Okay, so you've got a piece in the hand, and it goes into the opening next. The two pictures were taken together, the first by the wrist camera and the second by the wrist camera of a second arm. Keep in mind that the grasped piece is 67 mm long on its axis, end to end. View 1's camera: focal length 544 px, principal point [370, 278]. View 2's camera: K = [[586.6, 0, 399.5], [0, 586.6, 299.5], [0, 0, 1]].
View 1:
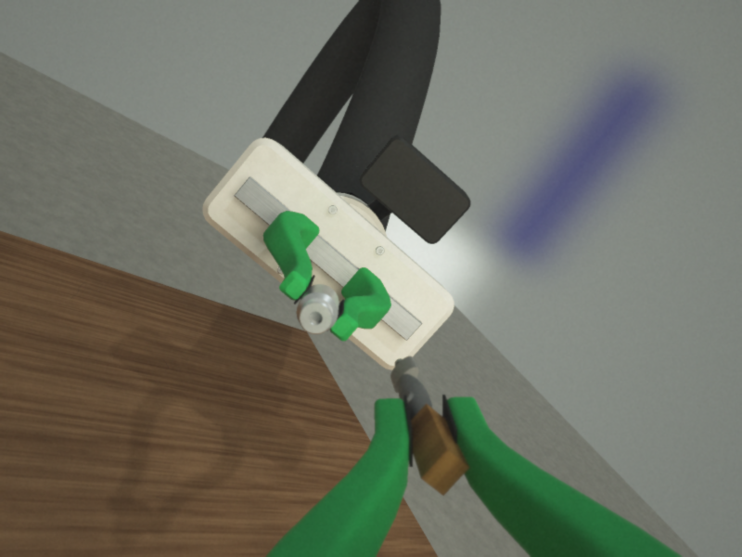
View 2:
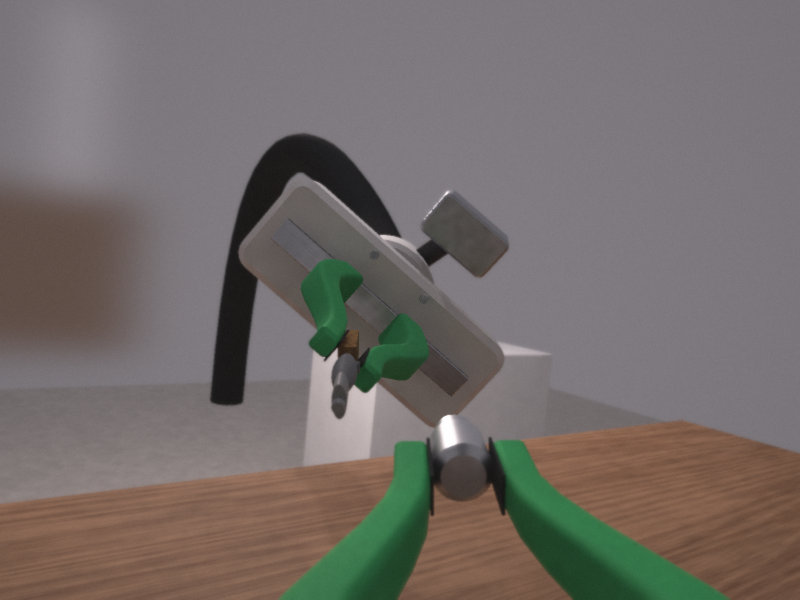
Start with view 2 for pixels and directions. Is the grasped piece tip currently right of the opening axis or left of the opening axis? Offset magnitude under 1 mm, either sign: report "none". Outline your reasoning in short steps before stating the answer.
Leading end at [337, 408], opening at [454, 434]
Gap along the axis ≈ 1.9 mm
Pushed straight in, it lands at [337, 410]
Its miss has a component of 117.6 px left
Scale that way ≈ 3.87 px/mm
Offset = 117.6 / 3.87 = 30.4 mm
Answer: left
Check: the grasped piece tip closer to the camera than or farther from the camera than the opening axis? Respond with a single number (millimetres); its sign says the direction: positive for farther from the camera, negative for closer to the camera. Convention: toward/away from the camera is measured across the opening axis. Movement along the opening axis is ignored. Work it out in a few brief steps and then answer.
View 2: leading end at [337, 408], opening at [454, 434]
View 1: leading end at [399, 363], opening at [315, 318]
Let g be the gap along the axis, d the offset away from view 2's camera, and s the offset to the right in view 2
s ≈ -30.4 mm
In view 2 it looks 12.5 mm out along the axis: 0.39 g - 0.89 d - 0.23 s = 12.5
In view 1 it looks 7.5 mm out along the axis: 0.26 g + 0.89 d - 0.39 s = 7.5
Solving: g = 1.8 mm, d = -5.4 mm
Answer: -5.4
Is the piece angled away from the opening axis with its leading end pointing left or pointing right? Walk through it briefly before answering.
Leading end at [337, 408]
50 mm back along its center line: [348, 353]
If it were straight, that would be at [353, 358]
The difference has a component of 5.7 px left
At about 2.9 px/mm, that's 5.7 / 2.9 = 2.0 mm
Its tail end leans asin(2.0 / 50) = 2° that way, so its leading end points right
Answer: right
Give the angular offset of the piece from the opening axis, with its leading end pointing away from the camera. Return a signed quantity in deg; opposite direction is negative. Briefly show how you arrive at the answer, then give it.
Leading end at [337, 408]
50 mm back along its center line: [348, 353]
If it were straight, that would be at [353, 358]
The difference has a component of 4.5 px closer to the camera
At about 2.82 px/mm, that's 4.5 / 2.82 = 1.6 mm
Its tail end leans asin(1.6 / 50) = 2° that way, so its leading end points farther from the camera
Answer: 2
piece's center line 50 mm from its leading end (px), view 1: [429, 434]
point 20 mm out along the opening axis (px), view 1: [311, 335]
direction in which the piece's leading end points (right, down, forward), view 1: [-0.09, -0.18, 0.98]
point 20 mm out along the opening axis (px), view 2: [448, 407]
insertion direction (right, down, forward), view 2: [0.00, 0.16, -0.99]
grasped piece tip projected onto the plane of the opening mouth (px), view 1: [399, 361]
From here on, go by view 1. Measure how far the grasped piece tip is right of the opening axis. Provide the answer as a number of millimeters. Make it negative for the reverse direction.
26.5
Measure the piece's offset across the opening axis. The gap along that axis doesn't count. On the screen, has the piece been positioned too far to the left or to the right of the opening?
It has been positioned too far to the right.
